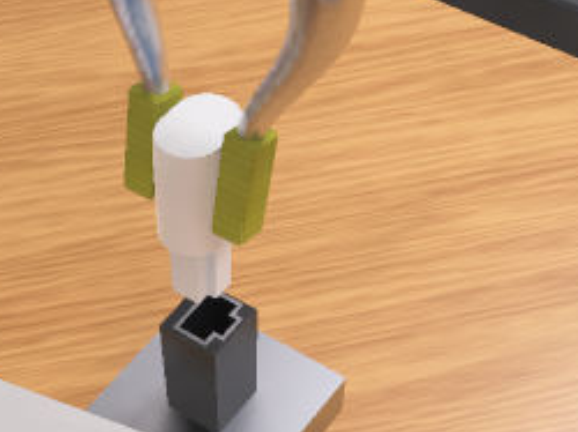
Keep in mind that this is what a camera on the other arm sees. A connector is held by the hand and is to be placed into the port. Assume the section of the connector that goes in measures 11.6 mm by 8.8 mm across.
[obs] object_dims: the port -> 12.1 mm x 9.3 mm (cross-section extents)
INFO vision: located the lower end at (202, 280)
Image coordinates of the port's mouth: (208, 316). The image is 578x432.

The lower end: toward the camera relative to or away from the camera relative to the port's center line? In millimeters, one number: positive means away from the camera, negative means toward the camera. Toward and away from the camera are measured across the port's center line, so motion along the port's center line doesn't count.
-2.3
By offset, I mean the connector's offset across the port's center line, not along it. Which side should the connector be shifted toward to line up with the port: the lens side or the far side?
the far side
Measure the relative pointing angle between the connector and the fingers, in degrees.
12 degrees
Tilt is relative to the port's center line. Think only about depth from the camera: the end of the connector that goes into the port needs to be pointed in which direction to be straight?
Away from the camera
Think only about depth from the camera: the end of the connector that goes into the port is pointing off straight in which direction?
Toward the camera
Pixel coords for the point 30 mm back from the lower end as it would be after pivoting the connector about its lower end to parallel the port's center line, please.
(195, 167)
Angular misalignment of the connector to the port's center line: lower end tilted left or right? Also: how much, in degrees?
Left, 1 degree
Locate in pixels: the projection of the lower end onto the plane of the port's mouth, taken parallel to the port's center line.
(204, 324)
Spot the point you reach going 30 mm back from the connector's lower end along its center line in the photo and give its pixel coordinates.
(199, 163)
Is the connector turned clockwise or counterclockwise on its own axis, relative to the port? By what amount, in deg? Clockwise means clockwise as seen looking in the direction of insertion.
0 degrees
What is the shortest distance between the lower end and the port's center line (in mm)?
2.4 mm
